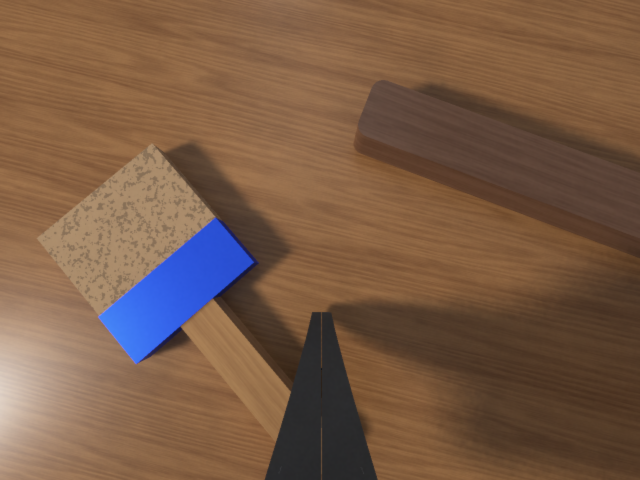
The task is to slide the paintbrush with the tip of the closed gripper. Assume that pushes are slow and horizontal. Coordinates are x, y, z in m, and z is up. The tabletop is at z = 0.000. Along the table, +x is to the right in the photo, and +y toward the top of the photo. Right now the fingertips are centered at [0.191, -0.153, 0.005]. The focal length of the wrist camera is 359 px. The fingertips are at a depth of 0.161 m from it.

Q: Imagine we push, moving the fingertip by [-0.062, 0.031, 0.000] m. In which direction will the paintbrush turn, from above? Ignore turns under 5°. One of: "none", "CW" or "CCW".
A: CCW

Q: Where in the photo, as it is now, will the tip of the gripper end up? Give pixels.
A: [185, 245]

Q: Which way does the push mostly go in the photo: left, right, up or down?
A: left

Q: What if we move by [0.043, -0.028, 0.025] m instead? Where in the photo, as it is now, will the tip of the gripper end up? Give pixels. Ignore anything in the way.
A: [435, 398]
